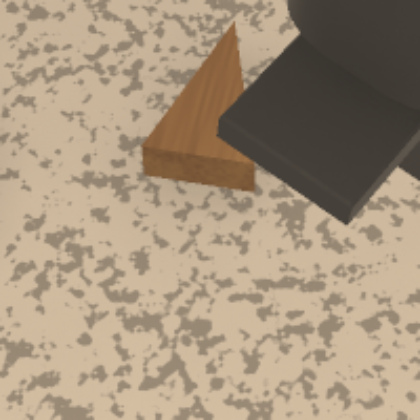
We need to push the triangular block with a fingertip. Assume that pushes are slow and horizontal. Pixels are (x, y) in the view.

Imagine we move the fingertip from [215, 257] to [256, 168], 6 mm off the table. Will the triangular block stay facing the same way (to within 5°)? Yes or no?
No
